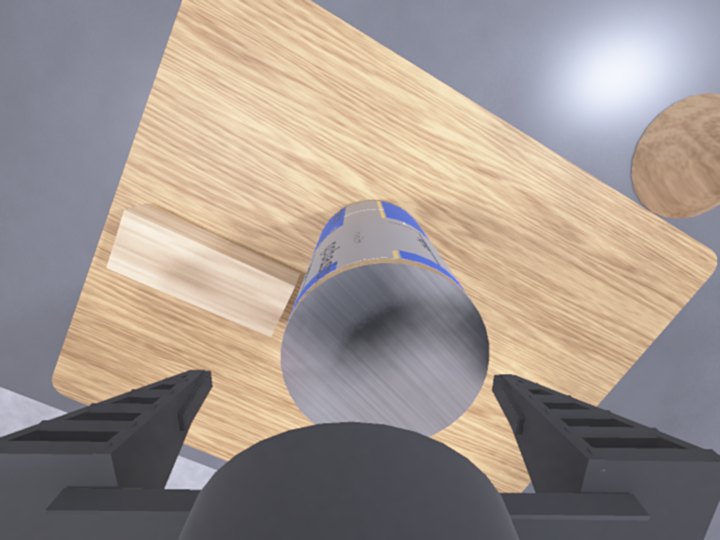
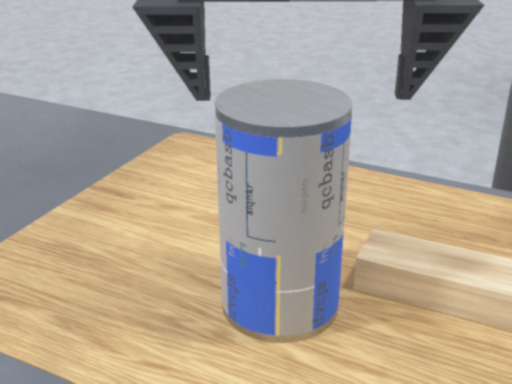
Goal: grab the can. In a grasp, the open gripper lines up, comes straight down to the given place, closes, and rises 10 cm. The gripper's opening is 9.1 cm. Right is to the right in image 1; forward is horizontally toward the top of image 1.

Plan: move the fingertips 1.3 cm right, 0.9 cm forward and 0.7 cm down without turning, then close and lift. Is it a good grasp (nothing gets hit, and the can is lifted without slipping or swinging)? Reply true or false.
true

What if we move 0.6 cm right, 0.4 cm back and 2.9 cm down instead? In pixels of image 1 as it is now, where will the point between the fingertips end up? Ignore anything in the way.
(368, 346)
